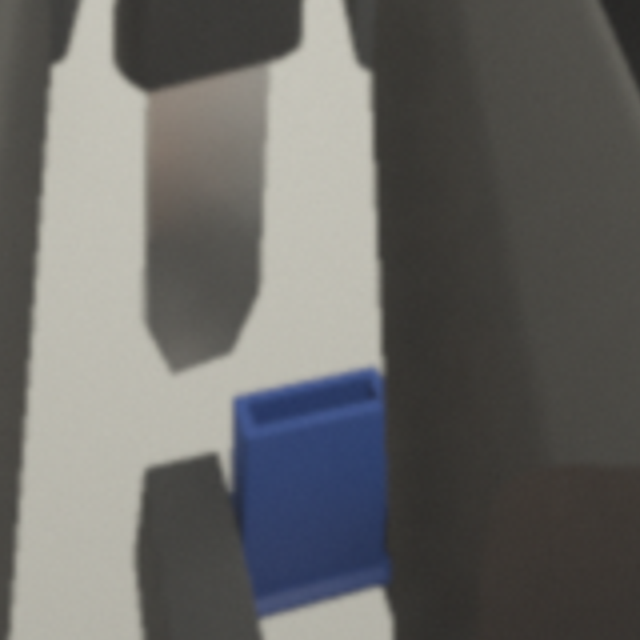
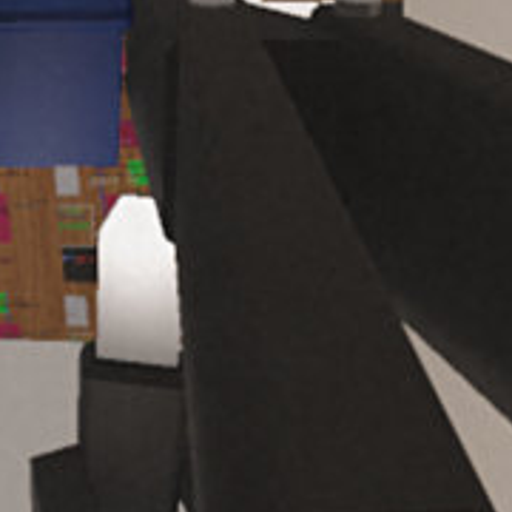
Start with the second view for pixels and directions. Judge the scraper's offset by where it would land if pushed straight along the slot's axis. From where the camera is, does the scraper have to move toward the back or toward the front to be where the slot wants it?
front
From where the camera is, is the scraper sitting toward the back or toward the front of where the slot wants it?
back
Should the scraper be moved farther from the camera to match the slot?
No
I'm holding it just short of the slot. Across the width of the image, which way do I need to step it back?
To the left.
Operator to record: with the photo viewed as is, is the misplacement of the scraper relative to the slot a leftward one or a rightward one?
Rightward
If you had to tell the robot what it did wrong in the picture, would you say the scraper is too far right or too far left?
I'd say it's too far right.
